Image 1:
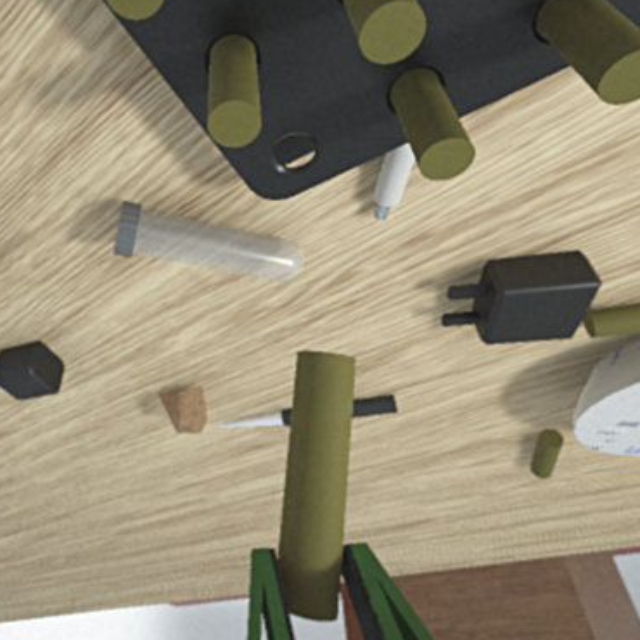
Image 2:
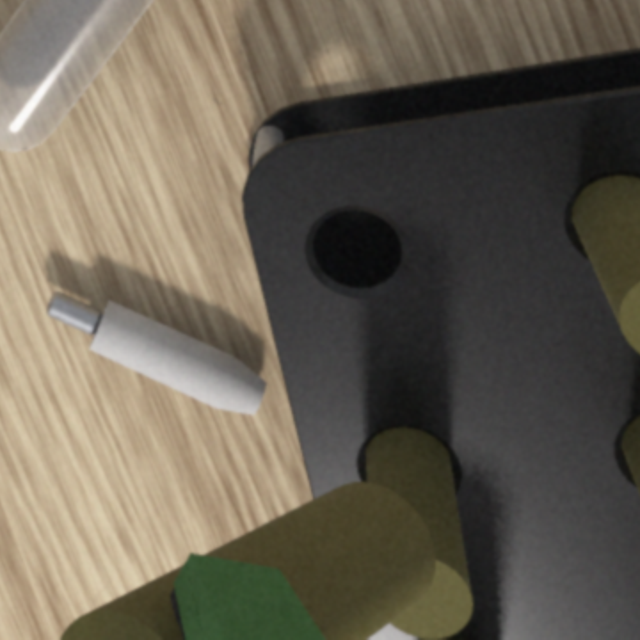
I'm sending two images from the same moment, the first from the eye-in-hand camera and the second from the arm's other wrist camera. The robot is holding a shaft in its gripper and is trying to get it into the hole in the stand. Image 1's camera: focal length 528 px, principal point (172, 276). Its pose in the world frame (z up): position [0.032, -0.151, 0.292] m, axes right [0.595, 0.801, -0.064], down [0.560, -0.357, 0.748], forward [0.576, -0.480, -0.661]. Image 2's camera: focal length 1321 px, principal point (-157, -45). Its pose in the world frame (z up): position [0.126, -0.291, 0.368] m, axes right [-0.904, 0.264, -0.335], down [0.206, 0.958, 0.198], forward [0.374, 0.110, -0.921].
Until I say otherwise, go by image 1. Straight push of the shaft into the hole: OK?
No. Tilt the shaft's rear end 12.8° right and 25.2° closer to the camera, pivoting on its tip. Then slide it straight in.
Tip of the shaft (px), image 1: (326, 355)
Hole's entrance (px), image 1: (295, 154)
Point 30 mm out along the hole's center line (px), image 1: (303, 210)
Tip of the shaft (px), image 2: (373, 545)
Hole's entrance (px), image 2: (357, 252)
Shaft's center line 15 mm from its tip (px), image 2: (321, 577)
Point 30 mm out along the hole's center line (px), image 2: (361, 330)
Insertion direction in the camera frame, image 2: [0.34, -0.20, 0.92]
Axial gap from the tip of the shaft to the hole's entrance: 85 mm
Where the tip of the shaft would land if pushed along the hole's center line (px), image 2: (356, 253)
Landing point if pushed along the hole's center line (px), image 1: (295, 154)
